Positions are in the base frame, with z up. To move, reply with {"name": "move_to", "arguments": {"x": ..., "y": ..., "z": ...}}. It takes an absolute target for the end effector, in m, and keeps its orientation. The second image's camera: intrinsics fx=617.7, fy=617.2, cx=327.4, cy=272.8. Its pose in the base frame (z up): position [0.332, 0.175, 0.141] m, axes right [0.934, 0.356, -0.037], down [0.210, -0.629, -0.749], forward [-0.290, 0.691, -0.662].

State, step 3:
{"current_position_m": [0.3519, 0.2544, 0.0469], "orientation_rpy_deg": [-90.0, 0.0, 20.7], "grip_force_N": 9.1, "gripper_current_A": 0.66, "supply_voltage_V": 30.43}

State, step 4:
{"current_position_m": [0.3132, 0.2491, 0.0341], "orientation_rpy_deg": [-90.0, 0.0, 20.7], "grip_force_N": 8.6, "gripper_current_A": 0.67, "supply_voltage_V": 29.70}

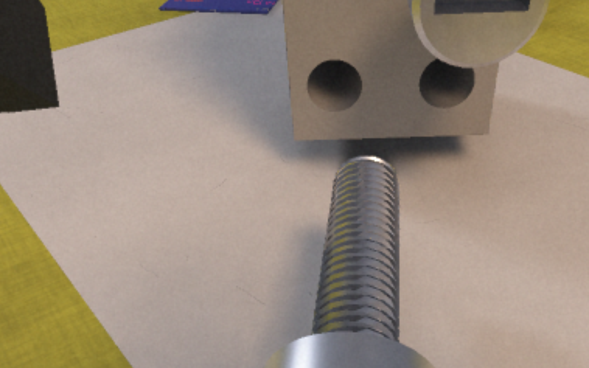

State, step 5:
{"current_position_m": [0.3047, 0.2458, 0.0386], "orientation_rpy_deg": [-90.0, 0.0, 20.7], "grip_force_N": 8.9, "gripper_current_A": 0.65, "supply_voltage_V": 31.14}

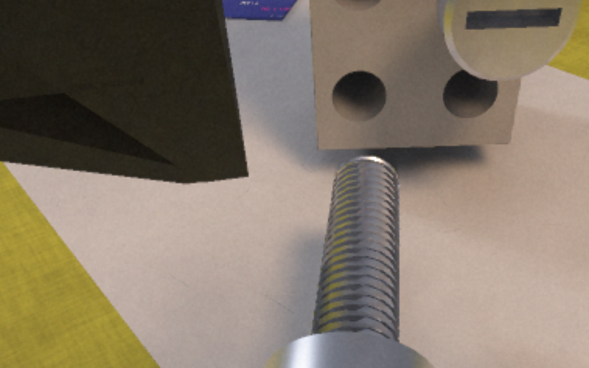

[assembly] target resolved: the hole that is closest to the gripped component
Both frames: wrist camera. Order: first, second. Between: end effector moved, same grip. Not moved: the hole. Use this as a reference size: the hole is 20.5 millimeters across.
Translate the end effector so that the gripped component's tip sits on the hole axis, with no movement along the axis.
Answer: {"name": "move_to", "arguments": {"x": 0.3047, "y": 0.2458, "z": 0.0365}}
